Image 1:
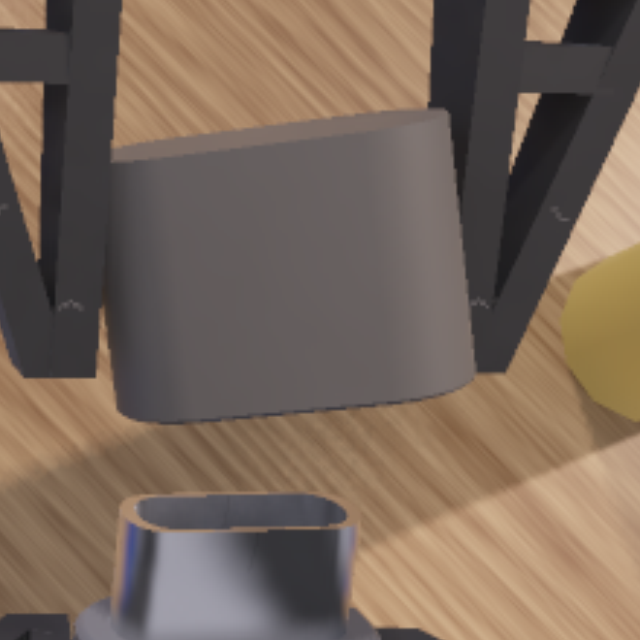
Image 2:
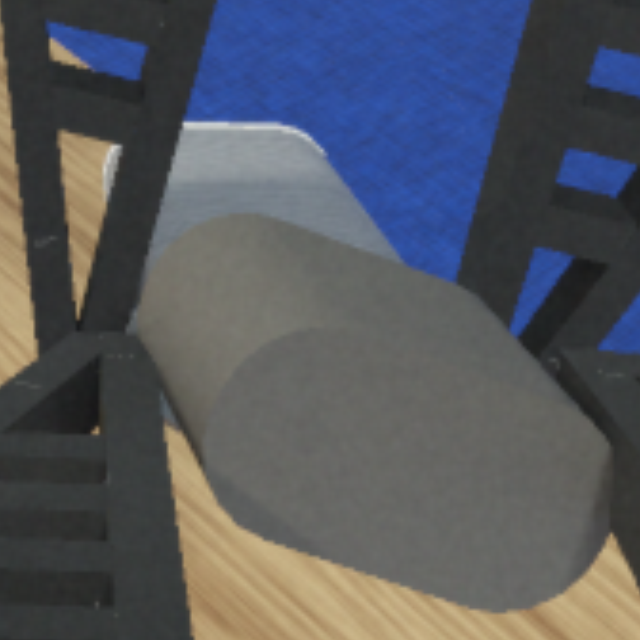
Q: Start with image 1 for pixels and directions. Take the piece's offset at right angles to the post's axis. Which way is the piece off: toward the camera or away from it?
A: Toward the camera, 5.7 mm.

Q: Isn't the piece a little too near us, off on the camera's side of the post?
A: Yes

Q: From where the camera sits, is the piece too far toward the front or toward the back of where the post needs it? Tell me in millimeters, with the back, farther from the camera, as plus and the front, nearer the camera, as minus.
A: -5.7 mm

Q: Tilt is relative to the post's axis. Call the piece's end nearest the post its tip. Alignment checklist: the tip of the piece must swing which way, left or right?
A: left

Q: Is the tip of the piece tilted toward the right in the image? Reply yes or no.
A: yes

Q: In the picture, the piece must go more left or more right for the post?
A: More left

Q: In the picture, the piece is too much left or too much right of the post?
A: Too much right

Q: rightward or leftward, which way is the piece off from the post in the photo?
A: rightward

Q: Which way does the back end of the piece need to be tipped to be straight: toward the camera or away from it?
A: The back end needs to be tipped toward the camera.

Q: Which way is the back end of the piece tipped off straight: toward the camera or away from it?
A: The back end is tipped away from the camera.
